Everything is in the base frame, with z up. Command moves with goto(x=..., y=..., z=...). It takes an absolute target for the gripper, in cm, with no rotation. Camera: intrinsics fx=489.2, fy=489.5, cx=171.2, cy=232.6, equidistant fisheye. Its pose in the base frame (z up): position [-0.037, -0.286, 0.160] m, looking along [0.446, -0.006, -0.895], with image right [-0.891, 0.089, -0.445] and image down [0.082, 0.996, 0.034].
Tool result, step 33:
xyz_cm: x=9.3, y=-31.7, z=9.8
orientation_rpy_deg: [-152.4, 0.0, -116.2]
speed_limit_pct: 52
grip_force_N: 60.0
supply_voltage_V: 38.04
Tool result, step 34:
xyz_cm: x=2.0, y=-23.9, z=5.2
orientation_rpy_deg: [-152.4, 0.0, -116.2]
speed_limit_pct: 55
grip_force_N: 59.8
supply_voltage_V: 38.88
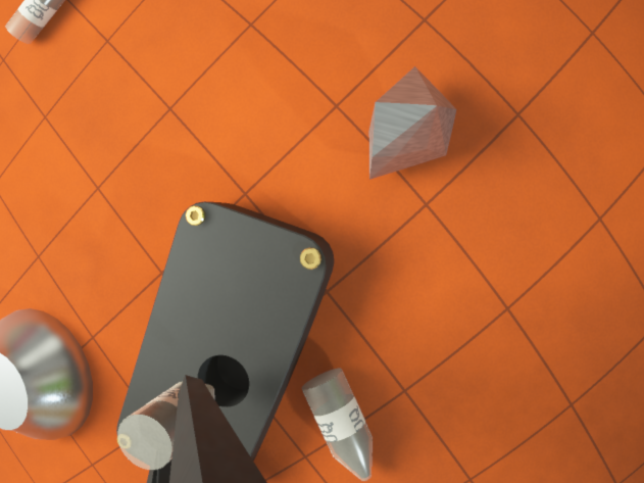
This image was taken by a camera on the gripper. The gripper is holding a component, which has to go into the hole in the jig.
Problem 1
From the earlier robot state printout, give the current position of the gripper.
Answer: x=2.0, y=-23.9, z=5.2
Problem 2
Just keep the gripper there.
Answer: goto(x=2.0, y=-23.9, z=5.2)
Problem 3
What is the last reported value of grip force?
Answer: 59.8 N
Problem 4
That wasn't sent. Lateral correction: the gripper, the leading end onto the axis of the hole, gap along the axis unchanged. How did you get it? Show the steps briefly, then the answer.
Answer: Now at x=2.0, y=-23.9, z=5.2
Move by x=-0.1, y=0.1, z=0.0
x: 2.0 - 0.1 = 1.9
y: -23.9 + 0.1 = -23.8
z: 5.2 + 0.0 = 5.2
Final answer: goto(x=1.9, y=-23.8, z=5.2)
